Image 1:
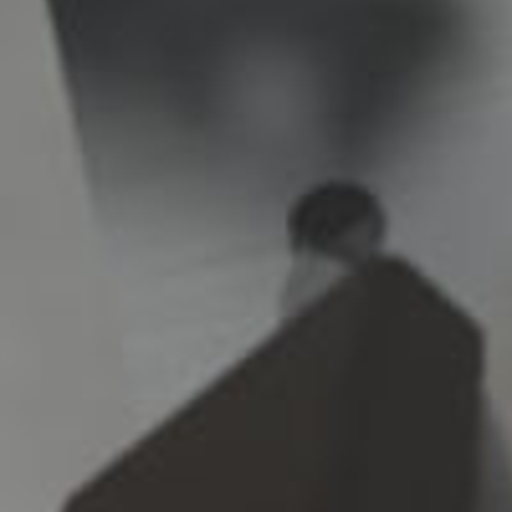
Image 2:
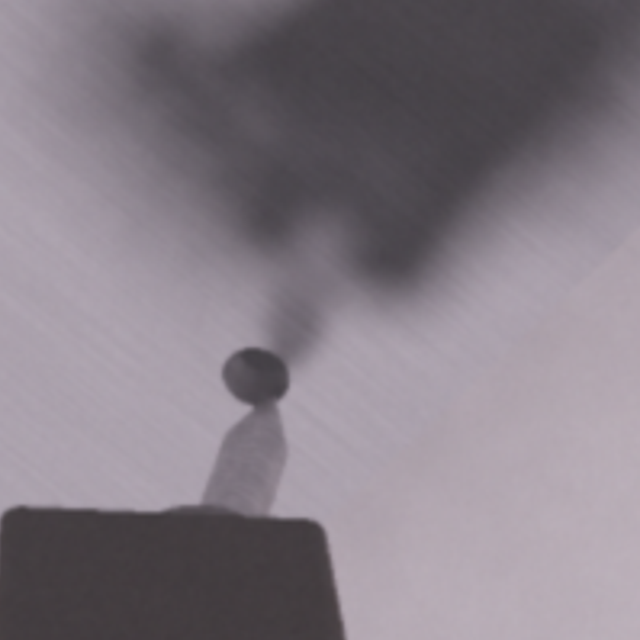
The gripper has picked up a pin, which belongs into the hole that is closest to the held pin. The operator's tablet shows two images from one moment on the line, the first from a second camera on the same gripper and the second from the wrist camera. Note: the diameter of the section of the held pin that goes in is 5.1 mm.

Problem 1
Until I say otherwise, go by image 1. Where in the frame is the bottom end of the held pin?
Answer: (308, 251)

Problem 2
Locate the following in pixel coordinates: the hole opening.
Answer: (336, 228)

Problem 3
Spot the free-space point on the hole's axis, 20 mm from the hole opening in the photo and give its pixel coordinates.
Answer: (382, 385)

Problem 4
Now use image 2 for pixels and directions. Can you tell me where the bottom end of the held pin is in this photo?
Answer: (272, 399)

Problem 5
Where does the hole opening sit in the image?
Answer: (256, 377)

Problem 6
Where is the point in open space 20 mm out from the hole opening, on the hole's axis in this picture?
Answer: (206, 520)

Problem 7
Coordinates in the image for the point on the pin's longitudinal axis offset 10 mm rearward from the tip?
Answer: (249, 466)

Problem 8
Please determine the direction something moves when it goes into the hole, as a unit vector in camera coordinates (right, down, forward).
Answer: [0.25, -0.41, 0.88]

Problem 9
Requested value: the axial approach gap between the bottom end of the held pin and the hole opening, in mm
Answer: 1

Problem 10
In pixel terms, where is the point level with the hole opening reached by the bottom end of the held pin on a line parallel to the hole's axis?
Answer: (275, 389)

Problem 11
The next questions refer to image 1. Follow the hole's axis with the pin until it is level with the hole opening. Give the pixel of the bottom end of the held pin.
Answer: (305, 240)

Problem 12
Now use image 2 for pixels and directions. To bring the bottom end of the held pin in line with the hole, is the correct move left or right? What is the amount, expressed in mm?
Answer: 2 mm left

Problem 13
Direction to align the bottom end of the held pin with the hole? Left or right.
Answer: Left

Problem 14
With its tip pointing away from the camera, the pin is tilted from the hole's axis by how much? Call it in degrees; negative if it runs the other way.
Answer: +1
